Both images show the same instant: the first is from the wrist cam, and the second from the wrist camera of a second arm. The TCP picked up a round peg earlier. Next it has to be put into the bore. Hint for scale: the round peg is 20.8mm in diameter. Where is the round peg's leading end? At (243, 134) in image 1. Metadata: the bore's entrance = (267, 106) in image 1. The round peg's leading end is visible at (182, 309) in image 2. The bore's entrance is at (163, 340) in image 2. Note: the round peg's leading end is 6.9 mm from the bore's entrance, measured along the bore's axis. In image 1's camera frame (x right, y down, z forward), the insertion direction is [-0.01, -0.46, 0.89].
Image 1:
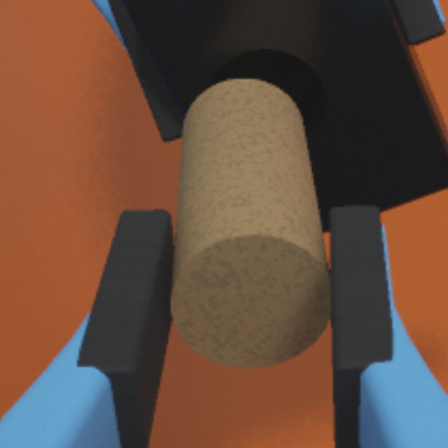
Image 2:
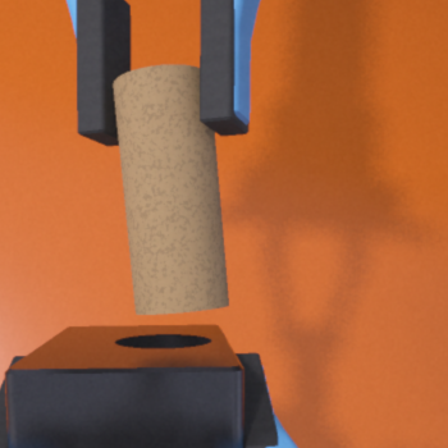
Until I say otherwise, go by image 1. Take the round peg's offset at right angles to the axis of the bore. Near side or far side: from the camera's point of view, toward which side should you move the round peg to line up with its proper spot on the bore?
Near side

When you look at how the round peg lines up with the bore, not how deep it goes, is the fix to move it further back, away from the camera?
No

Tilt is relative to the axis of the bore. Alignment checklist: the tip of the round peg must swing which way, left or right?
right

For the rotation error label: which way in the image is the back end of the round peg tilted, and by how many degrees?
Right, 5°
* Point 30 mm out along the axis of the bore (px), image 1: (258, 189)
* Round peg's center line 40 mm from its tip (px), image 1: (250, 265)
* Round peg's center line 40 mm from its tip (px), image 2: (165, 124)
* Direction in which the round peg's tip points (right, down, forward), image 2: [0.09, 0.99, 0.08]
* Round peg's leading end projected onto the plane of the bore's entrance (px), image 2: (182, 340)
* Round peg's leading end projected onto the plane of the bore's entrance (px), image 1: (246, 117)

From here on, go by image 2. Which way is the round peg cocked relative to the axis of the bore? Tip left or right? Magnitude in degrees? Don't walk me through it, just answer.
Right, 4°

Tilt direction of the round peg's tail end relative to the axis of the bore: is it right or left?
Left
